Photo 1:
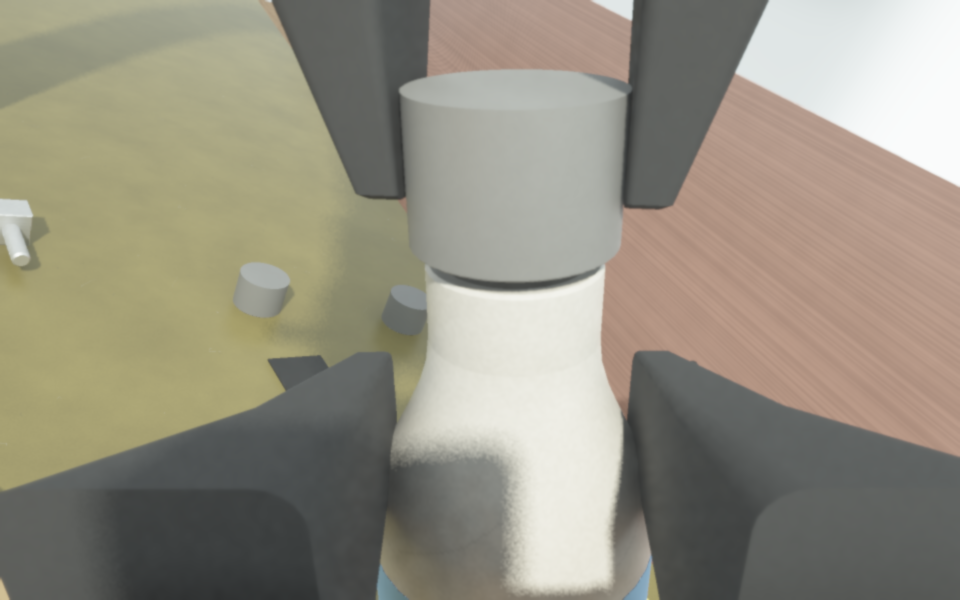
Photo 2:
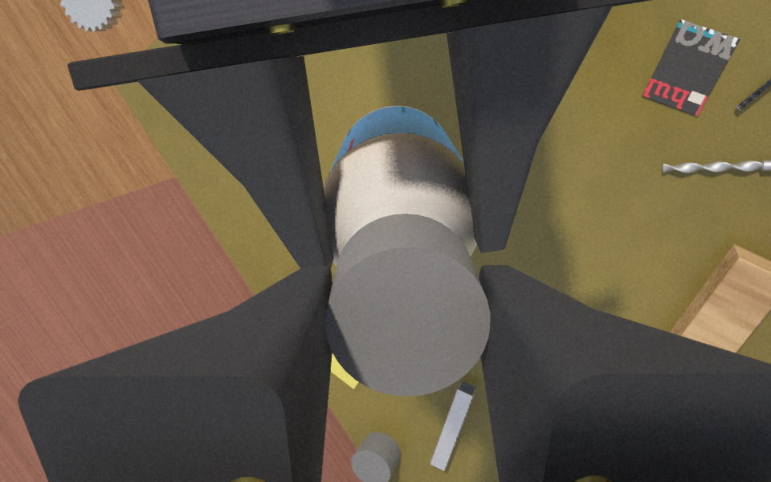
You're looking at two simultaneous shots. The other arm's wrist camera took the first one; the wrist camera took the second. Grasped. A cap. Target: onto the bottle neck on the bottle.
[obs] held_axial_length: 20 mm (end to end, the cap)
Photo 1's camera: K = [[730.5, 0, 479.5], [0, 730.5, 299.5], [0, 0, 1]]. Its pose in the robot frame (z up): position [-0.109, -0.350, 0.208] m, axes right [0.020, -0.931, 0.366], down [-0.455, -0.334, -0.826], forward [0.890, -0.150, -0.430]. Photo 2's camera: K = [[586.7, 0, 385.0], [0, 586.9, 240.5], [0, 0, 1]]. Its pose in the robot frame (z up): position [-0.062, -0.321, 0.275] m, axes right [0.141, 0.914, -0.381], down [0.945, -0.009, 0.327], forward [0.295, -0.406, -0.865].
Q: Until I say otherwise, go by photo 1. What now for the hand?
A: It's lined up and straight, so guide it straight on.
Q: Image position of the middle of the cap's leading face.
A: (514, 240)
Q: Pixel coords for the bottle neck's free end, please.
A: (514, 258)
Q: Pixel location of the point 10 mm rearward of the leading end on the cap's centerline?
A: (514, 165)
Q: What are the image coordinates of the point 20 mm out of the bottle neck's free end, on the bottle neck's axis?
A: (515, 105)
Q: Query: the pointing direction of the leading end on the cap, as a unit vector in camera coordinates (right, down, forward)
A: [0.02, 0.90, 0.43]
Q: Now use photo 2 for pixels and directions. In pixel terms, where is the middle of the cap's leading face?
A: (404, 280)
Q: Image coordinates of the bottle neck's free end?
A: (403, 274)
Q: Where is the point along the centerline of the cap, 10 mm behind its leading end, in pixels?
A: (406, 301)
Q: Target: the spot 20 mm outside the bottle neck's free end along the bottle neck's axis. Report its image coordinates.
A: (406, 319)
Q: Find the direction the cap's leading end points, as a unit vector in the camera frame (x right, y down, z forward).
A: [0.00, -0.32, 0.95]
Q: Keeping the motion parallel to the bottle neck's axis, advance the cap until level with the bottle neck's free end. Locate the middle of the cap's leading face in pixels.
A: (404, 275)
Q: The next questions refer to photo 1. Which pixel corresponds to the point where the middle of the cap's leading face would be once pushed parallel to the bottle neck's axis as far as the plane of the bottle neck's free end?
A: (513, 258)
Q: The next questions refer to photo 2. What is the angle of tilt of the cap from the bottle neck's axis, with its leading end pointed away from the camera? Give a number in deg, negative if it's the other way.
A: 0
